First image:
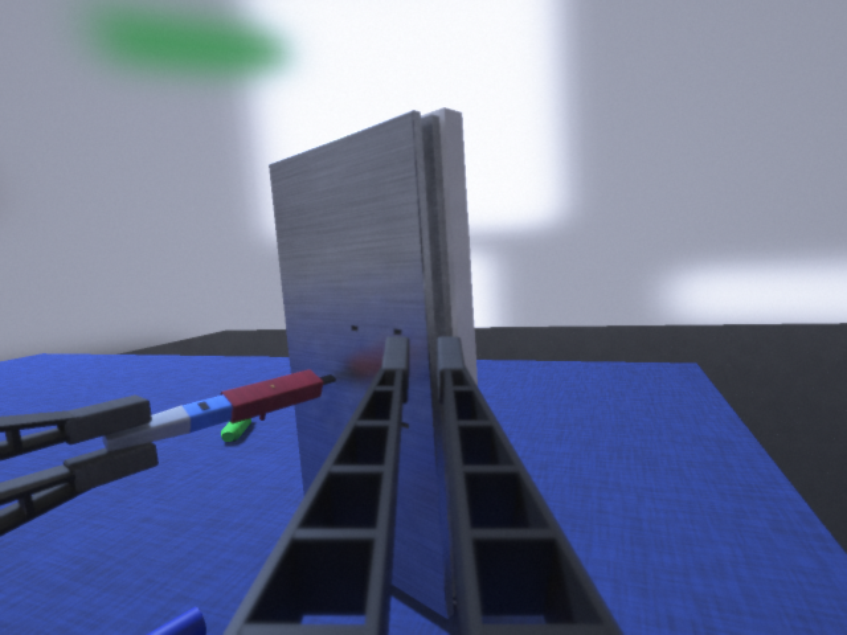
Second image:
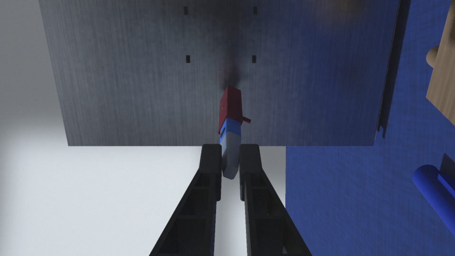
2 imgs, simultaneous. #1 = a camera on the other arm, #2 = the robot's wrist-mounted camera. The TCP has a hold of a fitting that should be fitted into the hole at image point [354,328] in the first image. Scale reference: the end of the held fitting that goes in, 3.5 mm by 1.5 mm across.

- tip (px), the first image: (333, 377)
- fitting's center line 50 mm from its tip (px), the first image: (205, 413)
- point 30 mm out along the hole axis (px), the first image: (281, 342)
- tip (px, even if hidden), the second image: (230, 90)
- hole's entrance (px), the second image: (188, 59)
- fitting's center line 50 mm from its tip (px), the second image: (230, 134)
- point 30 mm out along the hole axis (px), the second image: (181, 79)
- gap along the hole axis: 0.1 mm
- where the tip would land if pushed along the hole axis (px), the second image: (230, 90)
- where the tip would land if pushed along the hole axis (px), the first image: (333, 377)
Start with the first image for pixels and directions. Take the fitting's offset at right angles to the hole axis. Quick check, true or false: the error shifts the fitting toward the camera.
False
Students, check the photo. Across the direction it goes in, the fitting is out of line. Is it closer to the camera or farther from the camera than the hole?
Farther
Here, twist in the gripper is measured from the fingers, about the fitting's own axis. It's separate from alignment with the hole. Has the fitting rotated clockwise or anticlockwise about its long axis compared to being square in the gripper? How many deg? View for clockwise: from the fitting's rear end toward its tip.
Unclear from this view: probably between 39° clockwise and 6° clockwise. A closer look or another angle would help.
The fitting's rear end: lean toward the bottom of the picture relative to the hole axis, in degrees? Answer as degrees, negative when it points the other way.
0
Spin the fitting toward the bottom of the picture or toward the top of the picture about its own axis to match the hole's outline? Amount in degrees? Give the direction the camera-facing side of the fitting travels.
Hard to tell from this view: somewhere between 53° up and 20° up. A closer look or another angle would help.
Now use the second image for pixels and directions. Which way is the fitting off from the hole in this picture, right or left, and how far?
Right, 23.2 mm
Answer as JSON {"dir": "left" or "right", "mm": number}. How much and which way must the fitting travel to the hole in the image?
{"dir": "left", "mm": 23.2}
